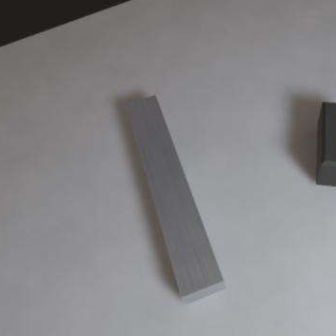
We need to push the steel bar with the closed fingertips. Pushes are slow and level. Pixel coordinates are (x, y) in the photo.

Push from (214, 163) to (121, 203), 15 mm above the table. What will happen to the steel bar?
It slides, and turns clockwise by about 30° (seen from above).
